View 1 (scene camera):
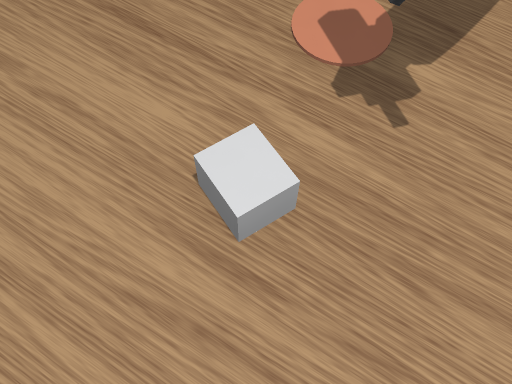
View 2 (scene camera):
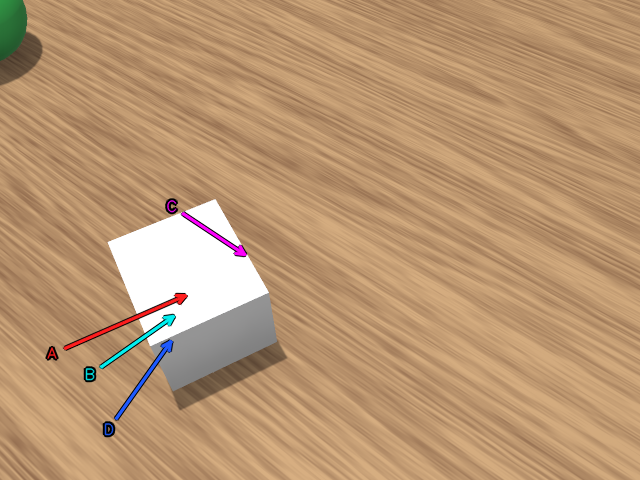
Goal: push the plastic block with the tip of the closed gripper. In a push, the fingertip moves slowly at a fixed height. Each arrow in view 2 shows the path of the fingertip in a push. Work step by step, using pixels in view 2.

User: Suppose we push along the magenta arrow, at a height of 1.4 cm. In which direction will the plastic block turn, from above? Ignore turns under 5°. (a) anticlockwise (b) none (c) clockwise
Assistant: Center of mass: [194, 293]
Path: [183, 213] to [244, 254]
Looking along the push, its line passes 3.4 cm left of the center of mass.
Pushing on the left turns it clockwise.
Answer: c
